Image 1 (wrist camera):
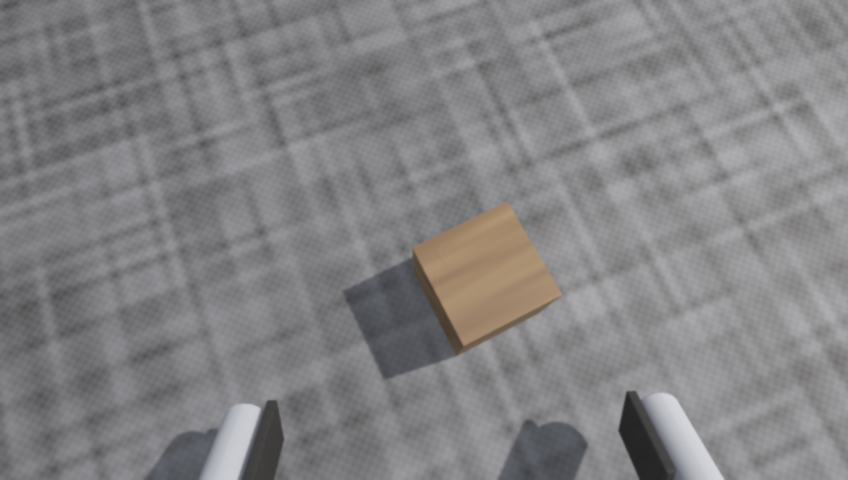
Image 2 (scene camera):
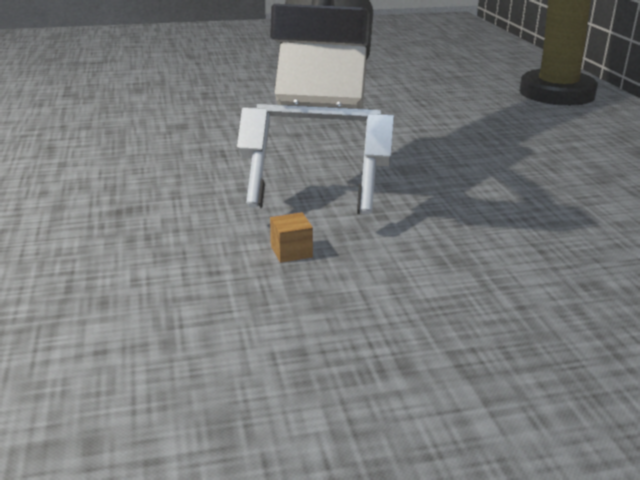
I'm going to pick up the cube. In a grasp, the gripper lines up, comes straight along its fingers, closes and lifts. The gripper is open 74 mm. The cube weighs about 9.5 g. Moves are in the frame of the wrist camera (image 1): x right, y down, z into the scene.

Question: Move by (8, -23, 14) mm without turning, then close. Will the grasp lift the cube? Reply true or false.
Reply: true

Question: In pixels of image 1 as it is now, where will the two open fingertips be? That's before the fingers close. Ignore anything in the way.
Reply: (328, 304) and (631, 296)
